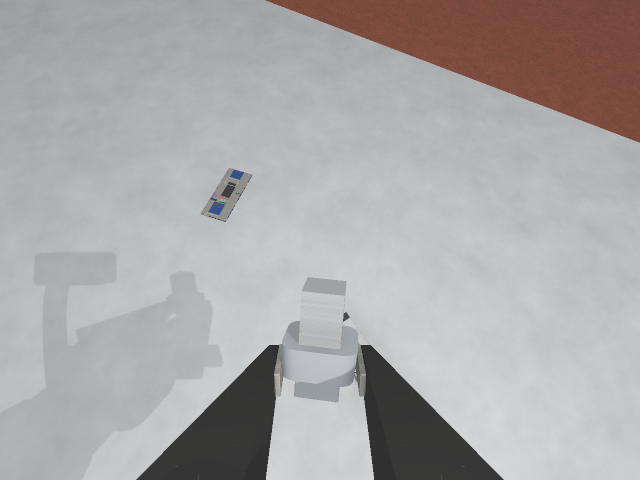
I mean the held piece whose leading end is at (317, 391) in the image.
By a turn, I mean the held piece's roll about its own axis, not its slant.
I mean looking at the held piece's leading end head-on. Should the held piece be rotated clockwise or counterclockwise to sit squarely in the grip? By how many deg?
Clockwise, 7°

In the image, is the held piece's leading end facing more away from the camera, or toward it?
Away
